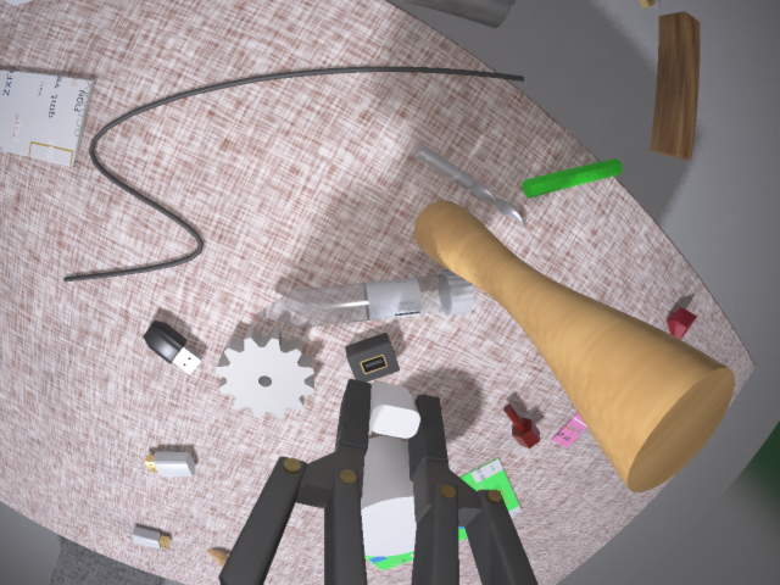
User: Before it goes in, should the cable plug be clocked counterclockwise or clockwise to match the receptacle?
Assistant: counterclockwise
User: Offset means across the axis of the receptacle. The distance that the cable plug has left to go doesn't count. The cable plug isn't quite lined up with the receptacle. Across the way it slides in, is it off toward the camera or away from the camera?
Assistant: toward
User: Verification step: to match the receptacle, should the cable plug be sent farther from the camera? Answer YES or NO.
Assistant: YES
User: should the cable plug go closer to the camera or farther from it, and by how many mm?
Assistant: farther from the camera, 13.4 mm
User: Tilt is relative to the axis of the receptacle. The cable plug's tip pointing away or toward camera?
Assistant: away
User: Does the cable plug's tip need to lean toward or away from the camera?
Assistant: It needs to lean toward the camera.
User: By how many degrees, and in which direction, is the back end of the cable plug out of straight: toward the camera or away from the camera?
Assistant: 18.0°, toward the camera
